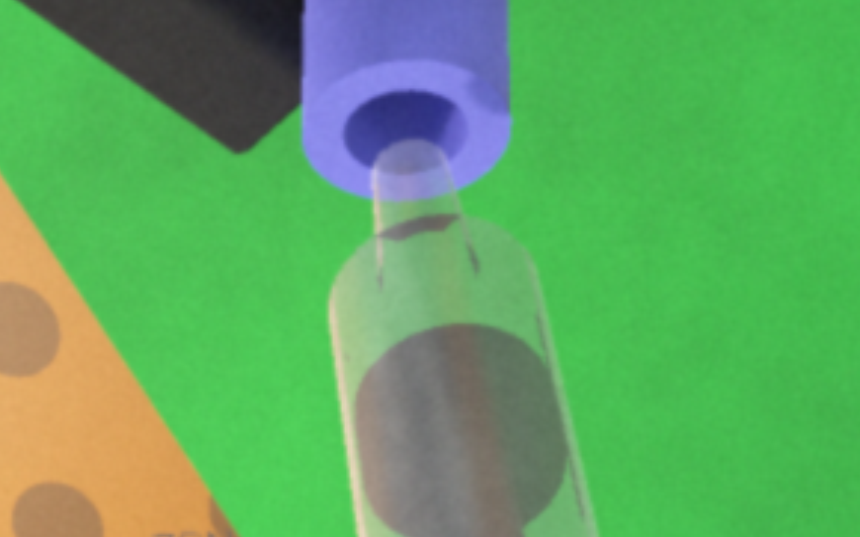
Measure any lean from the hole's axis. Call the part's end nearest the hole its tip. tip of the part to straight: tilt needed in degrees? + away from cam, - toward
-16°
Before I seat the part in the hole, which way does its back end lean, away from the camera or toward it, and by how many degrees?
Toward the camera, by 16 degrees.
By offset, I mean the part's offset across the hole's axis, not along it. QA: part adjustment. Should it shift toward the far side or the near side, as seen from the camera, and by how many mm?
Far side, 1.8 mm
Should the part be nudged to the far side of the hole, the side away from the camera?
Yes
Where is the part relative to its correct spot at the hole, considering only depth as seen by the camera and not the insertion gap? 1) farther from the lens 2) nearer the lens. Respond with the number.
2
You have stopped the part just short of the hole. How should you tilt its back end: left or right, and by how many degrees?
Left, 6°
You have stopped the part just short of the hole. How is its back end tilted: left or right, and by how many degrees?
Right, 6°
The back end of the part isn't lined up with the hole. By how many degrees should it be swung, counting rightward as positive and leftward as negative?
-6°
